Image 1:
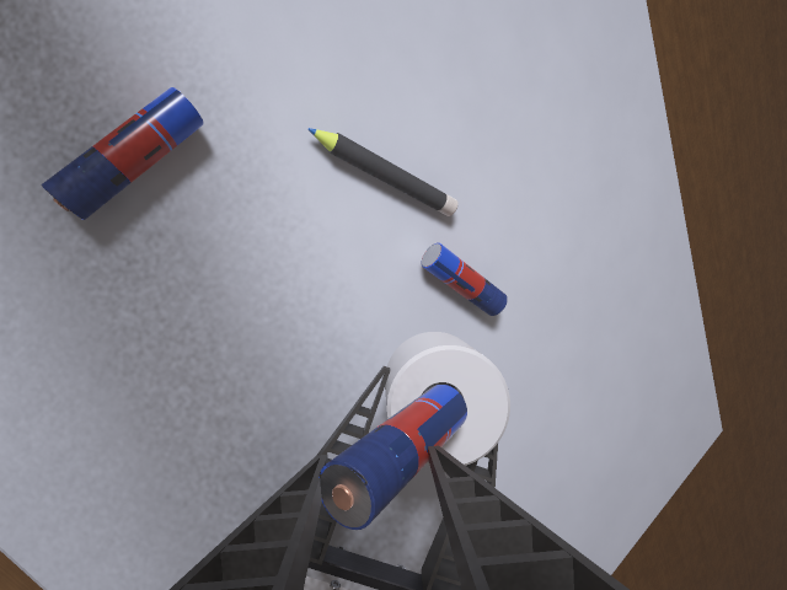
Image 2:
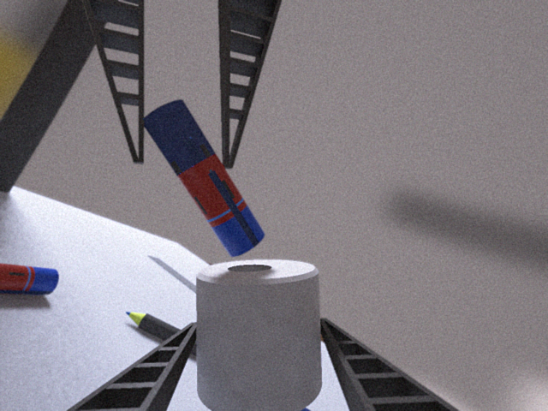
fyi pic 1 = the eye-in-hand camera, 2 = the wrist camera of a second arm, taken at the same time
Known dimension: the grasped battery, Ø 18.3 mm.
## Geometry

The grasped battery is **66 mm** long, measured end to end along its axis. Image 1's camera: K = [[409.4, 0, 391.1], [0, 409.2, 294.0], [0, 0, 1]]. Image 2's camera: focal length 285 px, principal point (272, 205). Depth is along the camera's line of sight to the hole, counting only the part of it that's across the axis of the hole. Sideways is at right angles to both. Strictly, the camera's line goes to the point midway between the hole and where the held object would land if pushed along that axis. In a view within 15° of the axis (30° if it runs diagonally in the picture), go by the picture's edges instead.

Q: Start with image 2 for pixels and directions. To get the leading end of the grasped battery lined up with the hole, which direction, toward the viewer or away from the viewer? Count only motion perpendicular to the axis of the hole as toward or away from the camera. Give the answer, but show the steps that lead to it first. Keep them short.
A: Image 2: leading end at (247, 244), hole at (249, 267)
Image 1: leading end at (445, 407), hole at (441, 405)
Let g be the gap along the axis, d the offset away from image 2's camera, and s the offset to the right in image 2
s ≈ -0.8 mm
In image 2 it looks 10.1 mm out along the axis: 0.99 g + 0.16 d = 10.1
In image 1 it looks 1.3 mm out along the axis: 0.33 g - 0.68 d + 0.65 s = 1.3
Solving: g = 9.9 mm, d = 2.1 mm
So: toward
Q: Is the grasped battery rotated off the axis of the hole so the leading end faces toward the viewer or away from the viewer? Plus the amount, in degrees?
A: away, 16 deg
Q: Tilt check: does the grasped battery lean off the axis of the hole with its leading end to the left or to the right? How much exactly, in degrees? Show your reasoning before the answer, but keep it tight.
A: Leading end at (247, 244)
50 mm back along its center line: (184, 144)
If it were straight, that would be at (245, 133)
The difference has a component of 58.7 px to the left
At about 2.36 px/mm, that's 58.7 / 2.36 = 24.9 mm
Its tail end leans asin(24.9 / 50) = 30° that way, so its leading end points to the right
So: right, 30 deg
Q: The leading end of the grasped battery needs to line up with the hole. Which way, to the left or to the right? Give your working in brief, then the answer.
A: Leading end at (247, 244), hole at (249, 267)
Gap along the axis ≈ 9.9 mm
Pushed straight in, it lands at (248, 267)
Its miss has a component of 1.8 px to the left
Scale that way ≈ 2.29 px/mm
Offset = 1.8 / 2.29 = 0.8 mm
So: right
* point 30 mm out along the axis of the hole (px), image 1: (455, 432)
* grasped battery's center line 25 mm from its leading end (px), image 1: (416, 432)
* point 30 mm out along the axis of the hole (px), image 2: (248, 199)
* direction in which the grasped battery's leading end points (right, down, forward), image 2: [0.49, 0.84, 0.23]
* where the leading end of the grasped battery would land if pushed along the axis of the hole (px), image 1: (441, 399)
